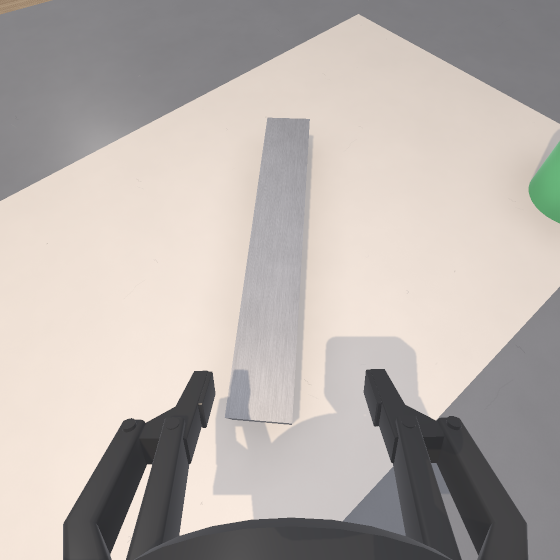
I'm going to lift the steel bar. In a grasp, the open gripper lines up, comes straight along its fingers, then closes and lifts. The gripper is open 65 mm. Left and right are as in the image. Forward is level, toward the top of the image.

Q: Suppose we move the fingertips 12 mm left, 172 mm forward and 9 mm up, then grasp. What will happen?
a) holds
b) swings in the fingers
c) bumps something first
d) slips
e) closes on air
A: e

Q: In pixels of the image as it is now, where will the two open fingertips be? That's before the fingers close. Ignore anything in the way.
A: [217, 103] and [318, 100]
